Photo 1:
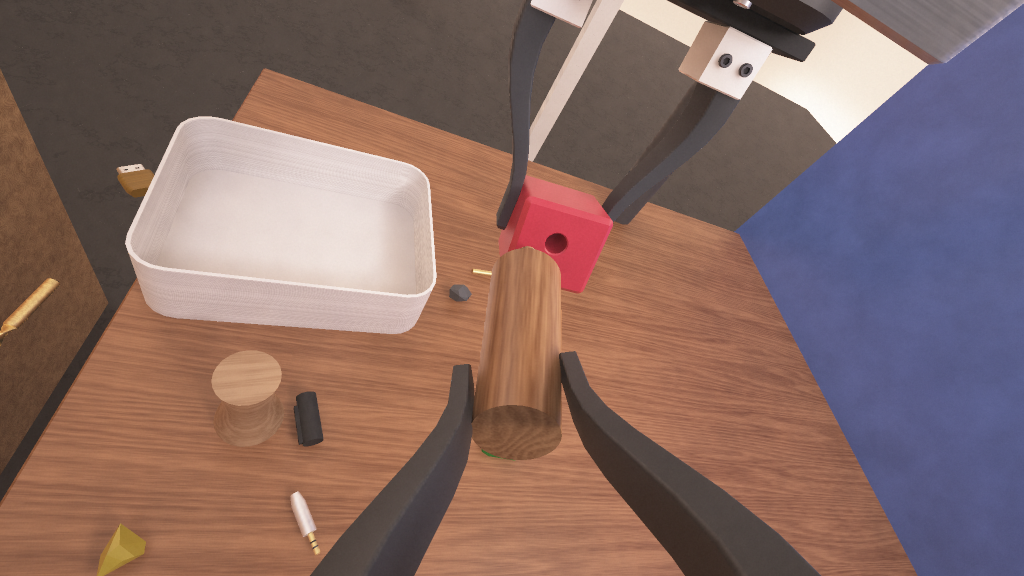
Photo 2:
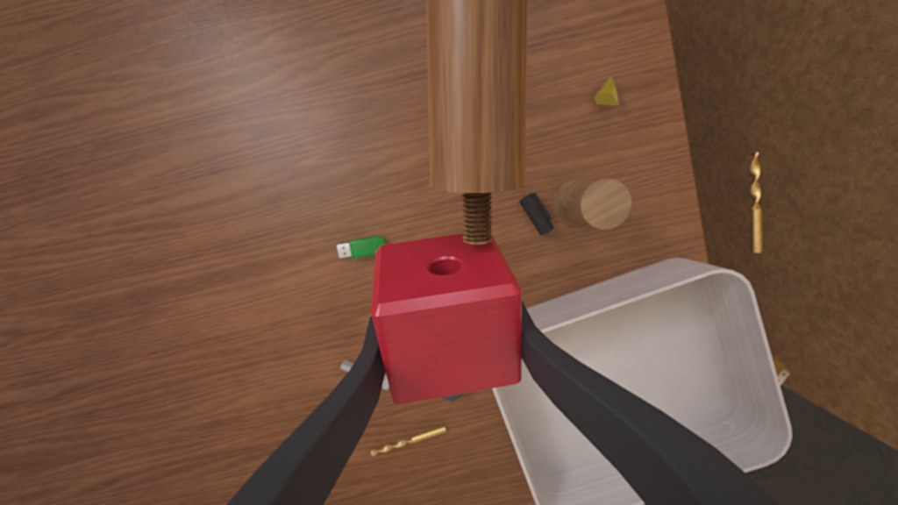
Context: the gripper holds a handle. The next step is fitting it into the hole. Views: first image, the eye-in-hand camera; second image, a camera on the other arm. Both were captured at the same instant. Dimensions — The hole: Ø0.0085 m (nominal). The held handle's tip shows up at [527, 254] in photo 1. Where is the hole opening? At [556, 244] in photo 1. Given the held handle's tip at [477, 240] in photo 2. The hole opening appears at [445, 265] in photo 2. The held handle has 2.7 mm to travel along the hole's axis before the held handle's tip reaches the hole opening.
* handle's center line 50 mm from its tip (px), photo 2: [476, 31]
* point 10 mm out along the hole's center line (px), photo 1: [560, 255]
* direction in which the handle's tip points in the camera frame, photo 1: [0.06, -0.60, 0.80]
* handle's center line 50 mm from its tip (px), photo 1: [521, 348]
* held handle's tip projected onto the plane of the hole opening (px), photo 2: [477, 249]

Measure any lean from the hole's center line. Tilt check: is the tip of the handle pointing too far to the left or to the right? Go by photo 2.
left

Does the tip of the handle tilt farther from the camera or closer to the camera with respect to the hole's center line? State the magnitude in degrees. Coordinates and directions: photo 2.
closer, 10°

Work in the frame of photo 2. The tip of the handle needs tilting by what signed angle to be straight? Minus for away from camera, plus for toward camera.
-10°

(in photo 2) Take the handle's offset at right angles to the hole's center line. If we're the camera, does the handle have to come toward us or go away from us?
toward us

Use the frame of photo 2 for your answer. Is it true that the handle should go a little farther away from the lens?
No
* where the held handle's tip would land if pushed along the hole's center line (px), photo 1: [526, 251]
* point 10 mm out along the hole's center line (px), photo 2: [440, 230]
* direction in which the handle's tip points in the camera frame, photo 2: [0.03, 0.95, 0.33]

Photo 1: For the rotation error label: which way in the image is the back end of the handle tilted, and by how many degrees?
Left, 9°

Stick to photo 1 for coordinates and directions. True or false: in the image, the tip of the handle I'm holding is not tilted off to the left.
True

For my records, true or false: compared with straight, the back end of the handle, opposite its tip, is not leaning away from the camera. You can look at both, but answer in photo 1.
False

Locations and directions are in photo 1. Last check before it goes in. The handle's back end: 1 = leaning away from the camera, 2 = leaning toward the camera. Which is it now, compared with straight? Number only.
1
